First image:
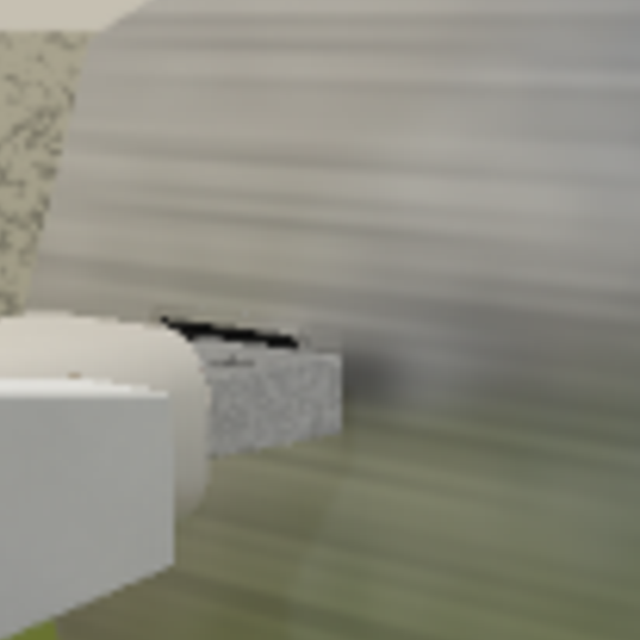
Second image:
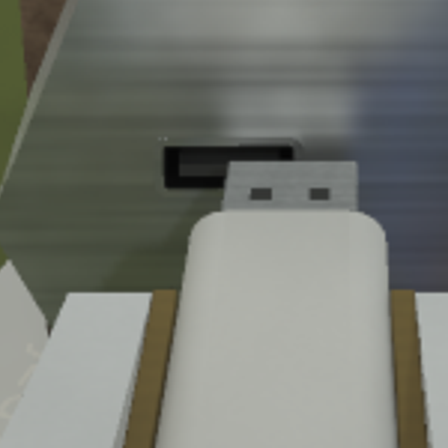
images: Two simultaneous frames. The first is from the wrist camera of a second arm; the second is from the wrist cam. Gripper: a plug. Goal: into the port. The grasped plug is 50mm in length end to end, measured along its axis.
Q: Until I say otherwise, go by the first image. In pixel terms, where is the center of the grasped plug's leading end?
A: (274, 383)
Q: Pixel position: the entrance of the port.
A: (226, 365)
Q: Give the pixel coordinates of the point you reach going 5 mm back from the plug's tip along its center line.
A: (211, 394)
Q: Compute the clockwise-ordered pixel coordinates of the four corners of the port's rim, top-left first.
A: (158, 316), (298, 336), (299, 416), (159, 392)
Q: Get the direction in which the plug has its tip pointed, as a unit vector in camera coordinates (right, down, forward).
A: [0.71, -0.09, 0.70]
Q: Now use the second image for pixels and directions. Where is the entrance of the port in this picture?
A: (228, 167)
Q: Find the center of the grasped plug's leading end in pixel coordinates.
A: (292, 179)
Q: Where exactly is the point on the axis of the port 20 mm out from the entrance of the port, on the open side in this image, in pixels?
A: (221, 303)
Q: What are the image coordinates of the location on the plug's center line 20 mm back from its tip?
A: (285, 318)
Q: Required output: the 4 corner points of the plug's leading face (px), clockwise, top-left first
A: (228, 159), (356, 159), (355, 199), (229, 199)
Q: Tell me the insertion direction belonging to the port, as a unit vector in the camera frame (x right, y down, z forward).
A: [-0.04, -0.41, 0.91]
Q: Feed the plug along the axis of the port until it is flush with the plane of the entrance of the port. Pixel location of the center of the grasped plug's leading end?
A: (292, 168)
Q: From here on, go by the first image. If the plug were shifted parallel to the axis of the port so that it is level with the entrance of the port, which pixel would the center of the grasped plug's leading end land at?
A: (296, 379)
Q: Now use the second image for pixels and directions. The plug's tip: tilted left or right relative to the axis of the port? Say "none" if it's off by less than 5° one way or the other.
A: none
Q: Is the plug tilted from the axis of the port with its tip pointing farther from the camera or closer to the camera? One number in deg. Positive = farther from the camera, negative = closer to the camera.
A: 1
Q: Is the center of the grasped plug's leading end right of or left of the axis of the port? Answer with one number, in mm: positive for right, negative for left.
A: 6.1
